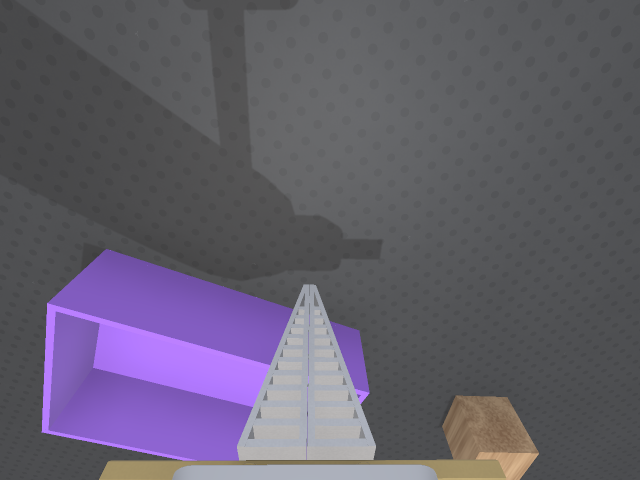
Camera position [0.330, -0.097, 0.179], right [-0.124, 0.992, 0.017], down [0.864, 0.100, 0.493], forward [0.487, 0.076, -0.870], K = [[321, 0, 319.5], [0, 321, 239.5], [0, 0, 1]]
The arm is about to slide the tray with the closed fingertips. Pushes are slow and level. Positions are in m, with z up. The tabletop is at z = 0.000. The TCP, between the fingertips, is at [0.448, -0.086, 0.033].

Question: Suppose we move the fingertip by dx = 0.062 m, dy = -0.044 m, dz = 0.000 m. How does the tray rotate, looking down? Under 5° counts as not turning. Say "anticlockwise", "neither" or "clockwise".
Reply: neither

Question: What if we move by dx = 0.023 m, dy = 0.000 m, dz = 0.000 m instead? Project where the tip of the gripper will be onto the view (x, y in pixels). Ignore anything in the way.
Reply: [305, 322]
